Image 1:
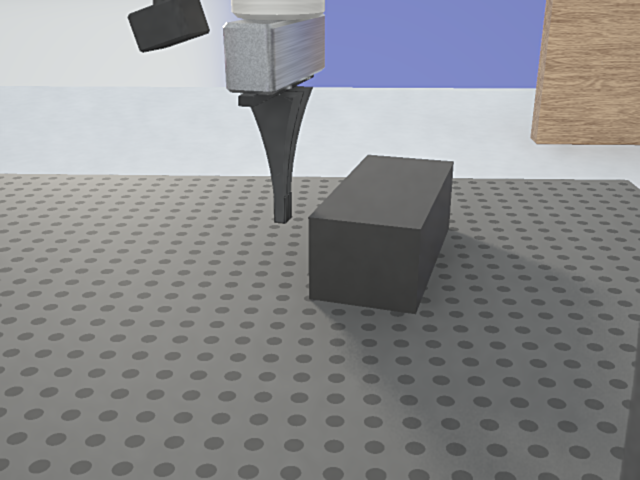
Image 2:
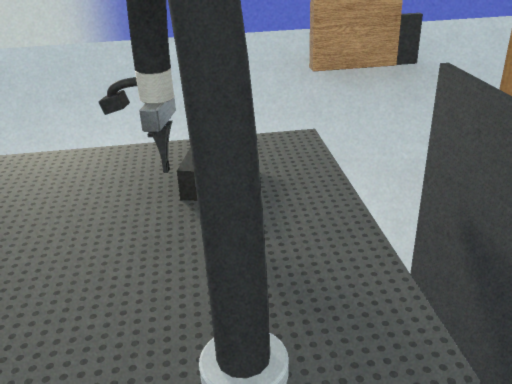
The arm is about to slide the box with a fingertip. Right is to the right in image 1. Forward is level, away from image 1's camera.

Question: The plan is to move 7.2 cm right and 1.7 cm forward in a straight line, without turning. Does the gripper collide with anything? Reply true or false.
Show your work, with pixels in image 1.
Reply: Path of the gripper's tip: (283, 220) to (393, 210)
Height above the table: 4.1 cm to 4.1 cm
After 2.5 cm, a finger hits the box at (324, 219).
Answer: true
